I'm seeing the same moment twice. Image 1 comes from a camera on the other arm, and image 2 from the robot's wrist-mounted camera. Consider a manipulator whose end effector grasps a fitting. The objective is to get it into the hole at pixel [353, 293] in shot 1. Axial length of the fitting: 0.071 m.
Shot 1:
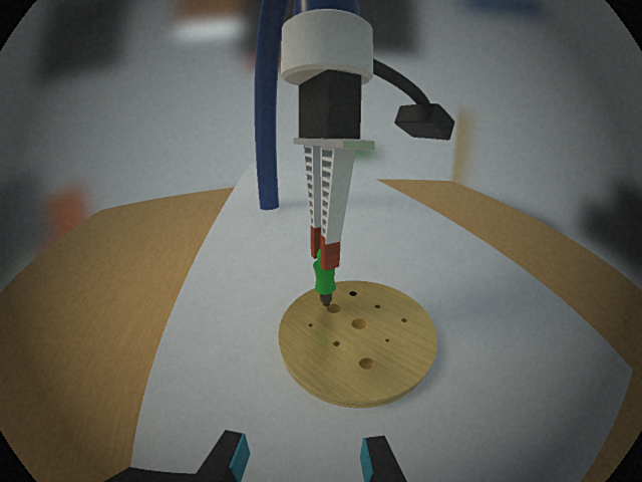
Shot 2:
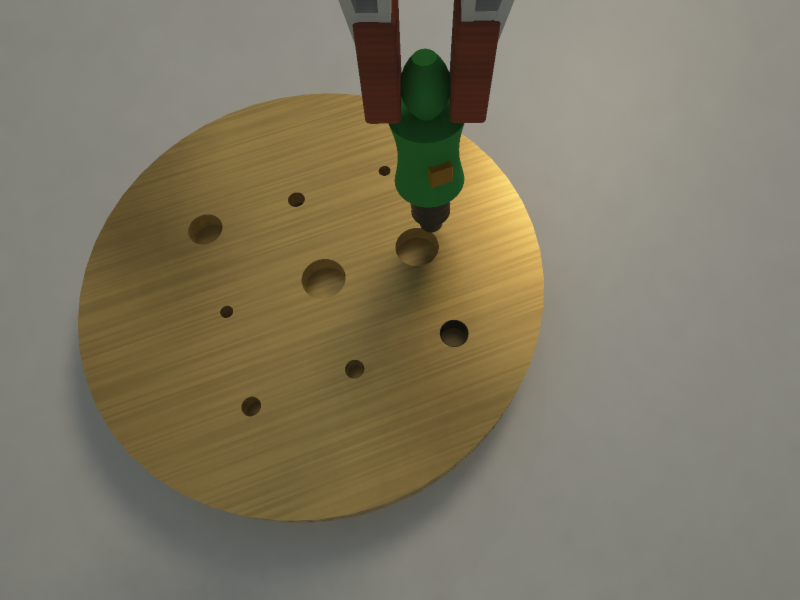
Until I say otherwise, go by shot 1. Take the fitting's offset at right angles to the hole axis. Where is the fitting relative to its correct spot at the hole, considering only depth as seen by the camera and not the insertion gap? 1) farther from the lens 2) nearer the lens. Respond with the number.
2
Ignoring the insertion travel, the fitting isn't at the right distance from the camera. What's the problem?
It's too close to the camera.
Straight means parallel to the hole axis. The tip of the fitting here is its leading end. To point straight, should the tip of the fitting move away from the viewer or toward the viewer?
toward
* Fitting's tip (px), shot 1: (326, 304)
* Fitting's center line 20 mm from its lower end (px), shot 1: (325, 290)
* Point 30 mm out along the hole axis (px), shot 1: (355, 272)
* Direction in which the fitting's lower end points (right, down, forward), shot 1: [0.05, 0.87, 0.50]
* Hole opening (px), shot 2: (454, 333)
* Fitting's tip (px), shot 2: (431, 224)
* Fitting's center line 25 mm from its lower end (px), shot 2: (429, 178)
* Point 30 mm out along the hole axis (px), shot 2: (458, 297)
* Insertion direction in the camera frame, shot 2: [0.04, 0.40, 0.91]
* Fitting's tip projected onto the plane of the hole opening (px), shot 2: (431, 230)
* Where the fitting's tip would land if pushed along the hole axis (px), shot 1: (326, 307)
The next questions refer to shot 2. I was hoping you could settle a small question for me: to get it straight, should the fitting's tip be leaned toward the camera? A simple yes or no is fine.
No
